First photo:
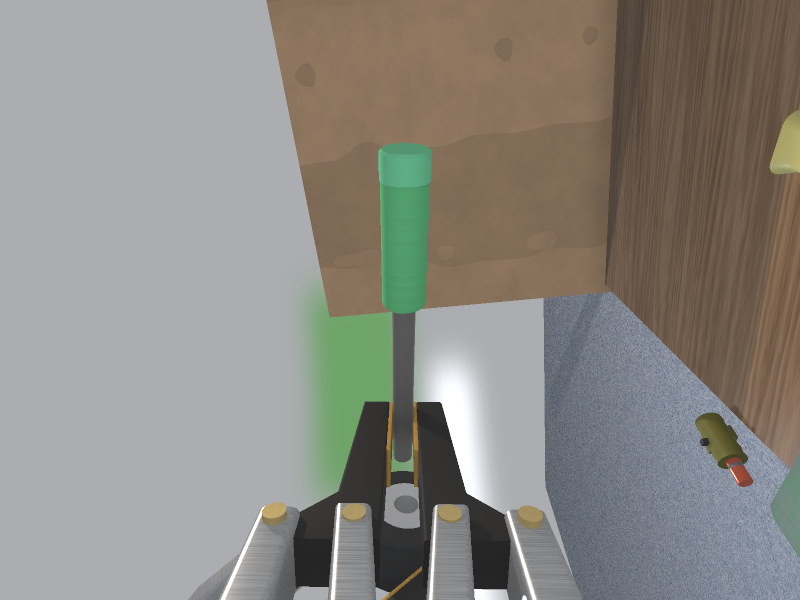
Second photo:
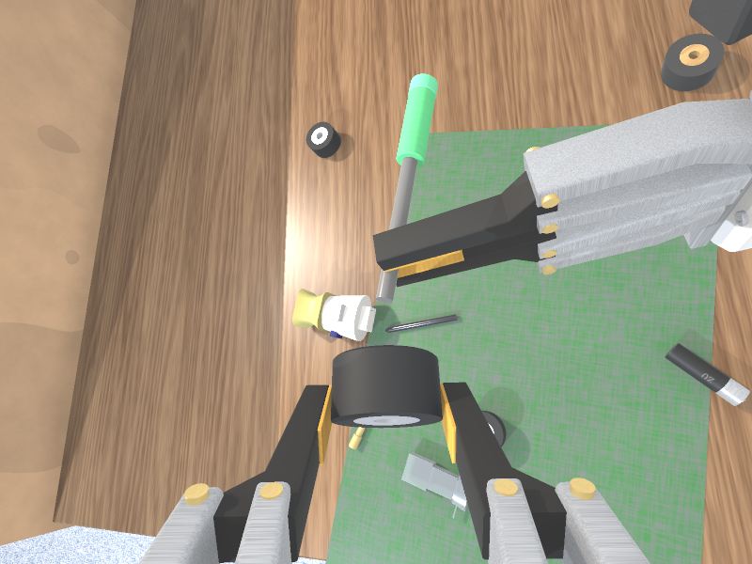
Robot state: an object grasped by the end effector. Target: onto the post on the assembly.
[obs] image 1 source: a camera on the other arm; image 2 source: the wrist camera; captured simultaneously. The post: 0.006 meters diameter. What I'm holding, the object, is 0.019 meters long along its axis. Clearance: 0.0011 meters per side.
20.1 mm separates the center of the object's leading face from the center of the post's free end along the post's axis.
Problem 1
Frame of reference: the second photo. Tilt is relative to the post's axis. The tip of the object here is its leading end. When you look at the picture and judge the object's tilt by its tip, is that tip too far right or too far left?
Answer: The tip is too far left.

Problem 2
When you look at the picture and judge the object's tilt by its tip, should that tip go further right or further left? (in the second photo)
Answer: The tip should go further right.

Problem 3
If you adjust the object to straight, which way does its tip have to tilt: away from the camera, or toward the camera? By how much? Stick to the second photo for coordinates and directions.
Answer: Toward the camera, 7 degrees

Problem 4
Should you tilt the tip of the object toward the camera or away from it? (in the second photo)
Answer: toward

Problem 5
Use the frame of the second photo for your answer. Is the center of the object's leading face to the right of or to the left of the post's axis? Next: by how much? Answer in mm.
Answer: 3.8 mm right

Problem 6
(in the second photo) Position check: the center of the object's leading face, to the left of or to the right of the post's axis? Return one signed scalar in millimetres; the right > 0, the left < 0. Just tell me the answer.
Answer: 3.8
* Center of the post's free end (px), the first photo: (402, 454)
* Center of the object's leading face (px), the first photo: (406, 504)
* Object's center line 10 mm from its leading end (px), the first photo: (404, 527)
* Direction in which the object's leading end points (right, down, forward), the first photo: [0.05, -0.95, -0.32]
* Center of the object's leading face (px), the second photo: (385, 359)
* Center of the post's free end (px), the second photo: (384, 300)
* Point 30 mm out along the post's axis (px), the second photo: (368, 388)
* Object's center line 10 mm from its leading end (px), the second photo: (385, 390)
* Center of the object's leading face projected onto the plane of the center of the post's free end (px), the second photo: (395, 302)
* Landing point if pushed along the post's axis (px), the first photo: (406, 463)
